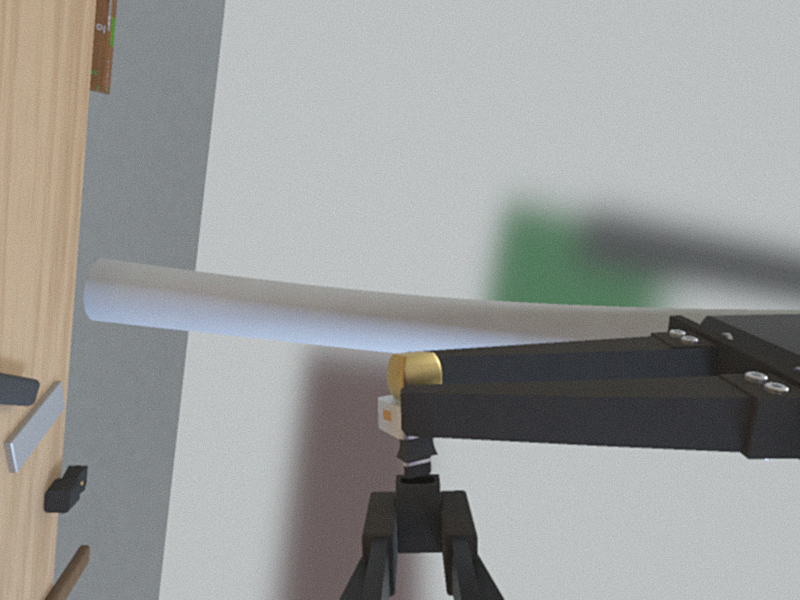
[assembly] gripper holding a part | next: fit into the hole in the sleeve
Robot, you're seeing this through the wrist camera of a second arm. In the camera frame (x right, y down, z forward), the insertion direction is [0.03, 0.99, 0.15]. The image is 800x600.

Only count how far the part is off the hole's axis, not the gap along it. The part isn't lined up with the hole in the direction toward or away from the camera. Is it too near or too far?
Too far
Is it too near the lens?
No
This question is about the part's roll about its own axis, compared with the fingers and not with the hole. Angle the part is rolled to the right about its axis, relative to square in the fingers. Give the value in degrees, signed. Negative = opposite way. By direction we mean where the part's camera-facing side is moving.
30
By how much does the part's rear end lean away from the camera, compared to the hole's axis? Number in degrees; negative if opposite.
9
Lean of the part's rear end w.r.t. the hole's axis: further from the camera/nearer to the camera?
further
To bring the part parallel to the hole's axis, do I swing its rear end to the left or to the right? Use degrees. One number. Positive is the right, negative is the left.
1
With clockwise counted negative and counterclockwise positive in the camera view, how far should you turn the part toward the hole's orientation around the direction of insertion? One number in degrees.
-30°
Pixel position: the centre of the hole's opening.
(417, 480)
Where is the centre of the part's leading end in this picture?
(418, 474)
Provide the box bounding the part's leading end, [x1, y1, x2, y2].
[404, 470, 430, 478]
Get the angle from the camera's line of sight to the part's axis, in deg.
69°
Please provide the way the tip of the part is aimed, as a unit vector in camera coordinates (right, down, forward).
[0.04, 1.00, 0.00]
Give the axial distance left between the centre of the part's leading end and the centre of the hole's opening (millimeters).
1 mm
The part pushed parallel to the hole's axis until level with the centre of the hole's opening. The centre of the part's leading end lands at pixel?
(418, 476)
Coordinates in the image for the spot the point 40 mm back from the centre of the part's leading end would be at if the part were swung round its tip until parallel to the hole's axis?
(415, 369)
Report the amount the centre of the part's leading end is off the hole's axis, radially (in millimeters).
3 mm
